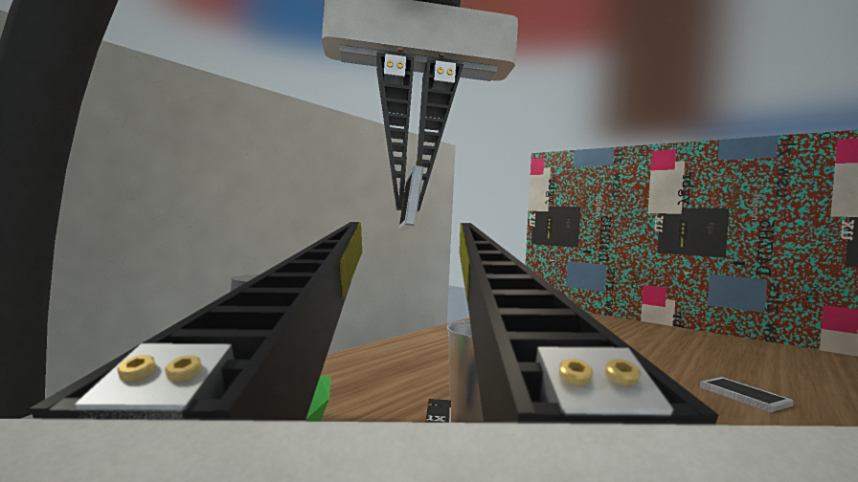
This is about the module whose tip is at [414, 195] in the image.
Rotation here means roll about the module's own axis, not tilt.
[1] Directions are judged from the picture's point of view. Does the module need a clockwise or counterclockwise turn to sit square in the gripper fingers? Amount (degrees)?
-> counterclockwise, 4 deg

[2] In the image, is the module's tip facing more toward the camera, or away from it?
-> toward
